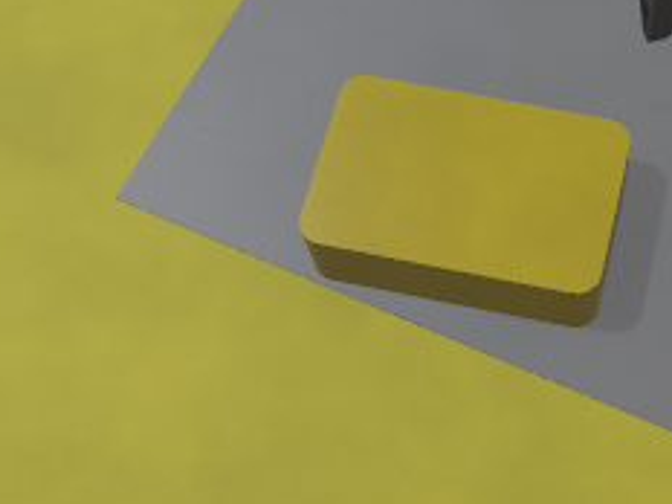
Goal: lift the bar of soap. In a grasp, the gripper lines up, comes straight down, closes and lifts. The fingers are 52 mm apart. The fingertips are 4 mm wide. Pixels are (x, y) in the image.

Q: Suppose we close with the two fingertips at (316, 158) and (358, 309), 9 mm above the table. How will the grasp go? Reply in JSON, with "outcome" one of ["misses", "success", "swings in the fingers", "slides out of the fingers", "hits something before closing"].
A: {"outcome": "slides out of the fingers"}
